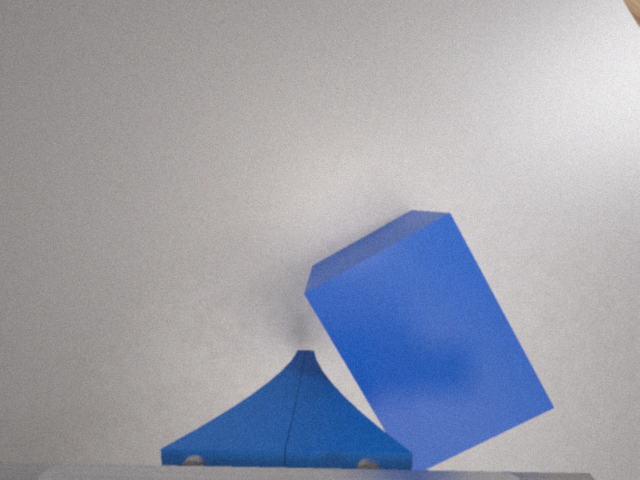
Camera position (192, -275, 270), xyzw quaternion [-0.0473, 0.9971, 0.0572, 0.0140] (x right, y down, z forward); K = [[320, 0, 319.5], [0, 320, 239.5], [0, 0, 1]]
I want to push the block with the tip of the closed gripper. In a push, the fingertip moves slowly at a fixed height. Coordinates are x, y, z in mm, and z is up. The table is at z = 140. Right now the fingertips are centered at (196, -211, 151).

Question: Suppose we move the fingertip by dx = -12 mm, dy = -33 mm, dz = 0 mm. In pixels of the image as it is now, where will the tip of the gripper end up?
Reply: (345, 287)

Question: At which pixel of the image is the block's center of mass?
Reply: (411, 324)

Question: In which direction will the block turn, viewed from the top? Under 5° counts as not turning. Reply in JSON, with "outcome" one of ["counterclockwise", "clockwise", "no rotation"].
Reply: {"outcome": "clockwise"}

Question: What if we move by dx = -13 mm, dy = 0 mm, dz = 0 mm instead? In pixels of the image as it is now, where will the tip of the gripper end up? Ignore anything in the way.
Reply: (339, 369)

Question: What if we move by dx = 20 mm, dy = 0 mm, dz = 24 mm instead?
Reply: (238, 397)

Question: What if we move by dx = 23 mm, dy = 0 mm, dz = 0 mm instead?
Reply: (249, 360)
